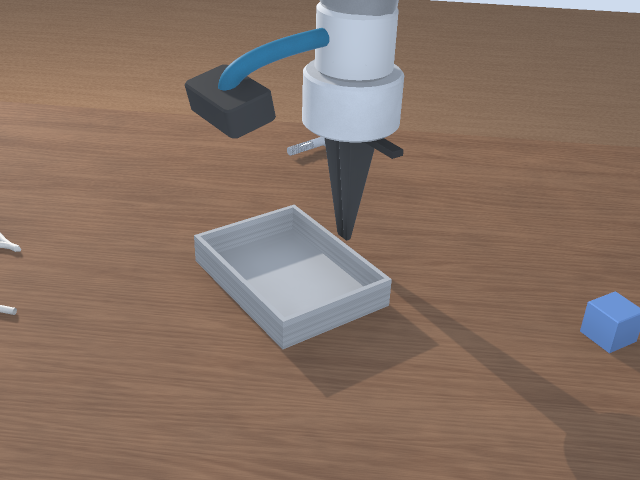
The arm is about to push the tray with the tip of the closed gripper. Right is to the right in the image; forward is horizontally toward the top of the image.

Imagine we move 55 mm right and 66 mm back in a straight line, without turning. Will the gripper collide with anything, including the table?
No
